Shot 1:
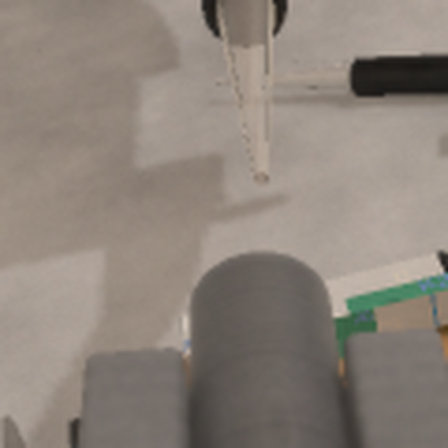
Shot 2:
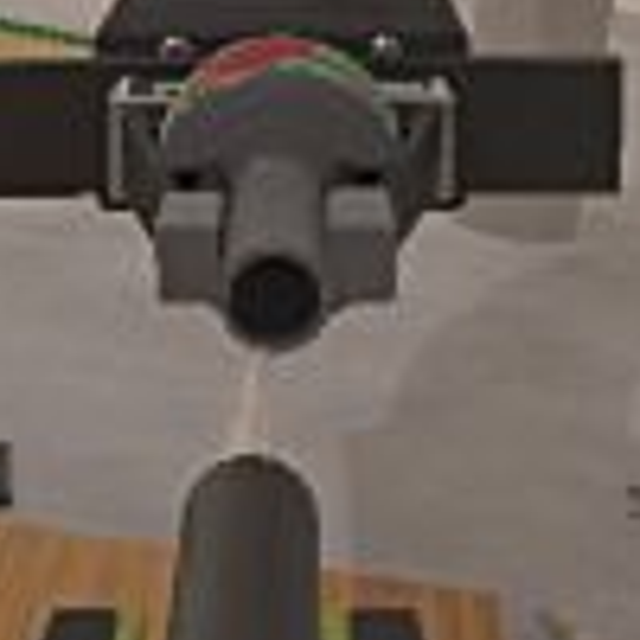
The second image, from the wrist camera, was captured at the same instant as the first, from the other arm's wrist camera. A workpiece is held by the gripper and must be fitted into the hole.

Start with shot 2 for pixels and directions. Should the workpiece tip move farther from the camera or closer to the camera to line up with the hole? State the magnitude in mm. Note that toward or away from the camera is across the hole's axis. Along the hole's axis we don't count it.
0.6 mm farther
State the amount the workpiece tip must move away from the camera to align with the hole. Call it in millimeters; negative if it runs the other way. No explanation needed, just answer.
+0.6
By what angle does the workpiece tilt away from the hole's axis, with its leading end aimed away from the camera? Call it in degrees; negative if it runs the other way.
0
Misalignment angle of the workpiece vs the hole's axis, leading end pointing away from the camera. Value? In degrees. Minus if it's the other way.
0
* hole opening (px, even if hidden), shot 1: (260, 312)
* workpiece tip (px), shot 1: (261, 179)
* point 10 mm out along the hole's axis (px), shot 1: (255, 254)
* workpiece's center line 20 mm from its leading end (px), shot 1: (253, 95)
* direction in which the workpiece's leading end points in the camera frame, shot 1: [0.07, 0.63, -0.78]
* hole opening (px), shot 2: (274, 299)
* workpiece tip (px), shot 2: (260, 355)
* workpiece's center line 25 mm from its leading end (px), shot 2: (255, 433)
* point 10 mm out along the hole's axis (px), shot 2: (273, 324)
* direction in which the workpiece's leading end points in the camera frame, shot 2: [-0.01, -0.31, 0.95]
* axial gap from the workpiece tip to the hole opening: 23.9 mm
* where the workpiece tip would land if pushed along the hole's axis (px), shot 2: (263, 294)
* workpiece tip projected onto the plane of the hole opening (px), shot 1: (273, 305)
